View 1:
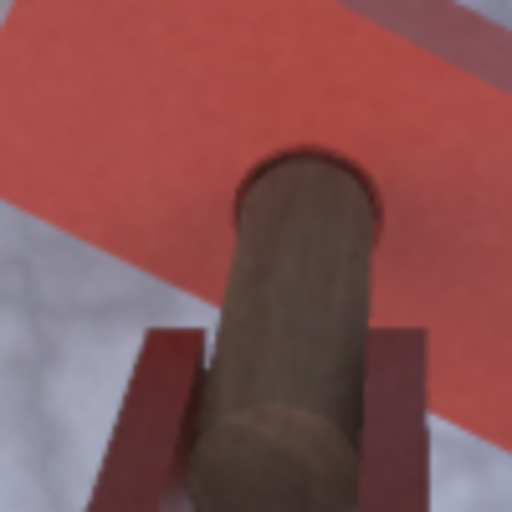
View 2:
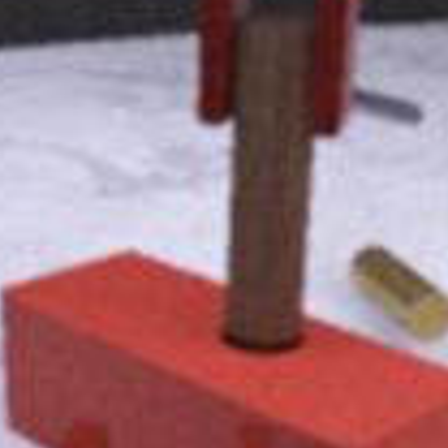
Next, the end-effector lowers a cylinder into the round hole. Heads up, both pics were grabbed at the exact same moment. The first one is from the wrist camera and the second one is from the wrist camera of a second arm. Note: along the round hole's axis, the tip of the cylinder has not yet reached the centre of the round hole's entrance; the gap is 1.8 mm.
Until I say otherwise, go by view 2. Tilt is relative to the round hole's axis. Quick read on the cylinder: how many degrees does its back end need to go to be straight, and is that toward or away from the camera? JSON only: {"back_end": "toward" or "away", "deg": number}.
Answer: {"back_end": "toward", "deg": 2}
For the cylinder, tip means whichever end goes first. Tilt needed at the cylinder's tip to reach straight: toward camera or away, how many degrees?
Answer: Away, 2°
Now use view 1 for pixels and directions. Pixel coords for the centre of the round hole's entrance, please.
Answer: (308, 216)
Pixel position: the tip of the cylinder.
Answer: (307, 221)
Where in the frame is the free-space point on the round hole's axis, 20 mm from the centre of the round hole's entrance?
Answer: (298, 287)
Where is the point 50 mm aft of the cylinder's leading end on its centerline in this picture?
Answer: (278, 454)
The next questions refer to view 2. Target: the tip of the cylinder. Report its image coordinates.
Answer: (262, 327)
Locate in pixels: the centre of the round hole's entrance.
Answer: (262, 336)
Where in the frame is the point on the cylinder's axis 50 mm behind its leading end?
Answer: (278, 47)
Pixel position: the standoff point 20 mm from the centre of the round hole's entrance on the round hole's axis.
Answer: (267, 230)
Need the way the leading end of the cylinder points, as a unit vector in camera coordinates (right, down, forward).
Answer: [-0.05, 0.92, 0.38]
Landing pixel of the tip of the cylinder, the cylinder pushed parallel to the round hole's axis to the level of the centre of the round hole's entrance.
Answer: (262, 336)
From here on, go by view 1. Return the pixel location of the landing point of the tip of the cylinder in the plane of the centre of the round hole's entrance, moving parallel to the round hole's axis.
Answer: (308, 216)
